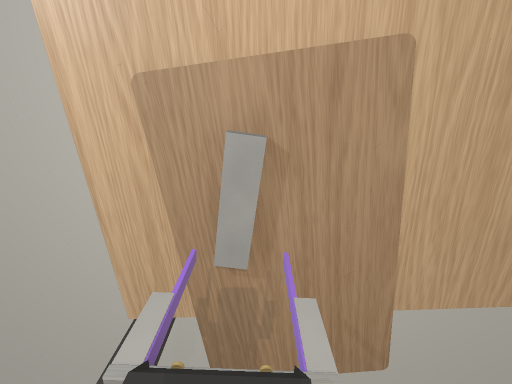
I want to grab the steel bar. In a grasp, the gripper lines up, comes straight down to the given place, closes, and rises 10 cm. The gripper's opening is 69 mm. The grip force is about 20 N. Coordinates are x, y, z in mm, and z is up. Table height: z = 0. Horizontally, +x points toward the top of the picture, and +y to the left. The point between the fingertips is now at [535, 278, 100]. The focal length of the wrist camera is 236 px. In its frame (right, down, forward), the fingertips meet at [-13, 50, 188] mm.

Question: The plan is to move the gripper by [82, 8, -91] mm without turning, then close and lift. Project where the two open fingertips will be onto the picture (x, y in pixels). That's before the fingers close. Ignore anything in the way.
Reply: [203, 135] and [270, 137]

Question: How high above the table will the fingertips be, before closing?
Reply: 9 mm

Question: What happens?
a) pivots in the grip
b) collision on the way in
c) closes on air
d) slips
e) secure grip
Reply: a

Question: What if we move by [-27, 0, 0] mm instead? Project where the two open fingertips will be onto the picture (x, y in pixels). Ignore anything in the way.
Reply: [199, 281] and [282, 284]

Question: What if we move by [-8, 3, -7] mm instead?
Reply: [195, 257] and [278, 260]

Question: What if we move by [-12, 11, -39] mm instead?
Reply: [196, 240] and [267, 243]

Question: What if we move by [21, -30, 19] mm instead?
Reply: [230, 244] and [330, 248]
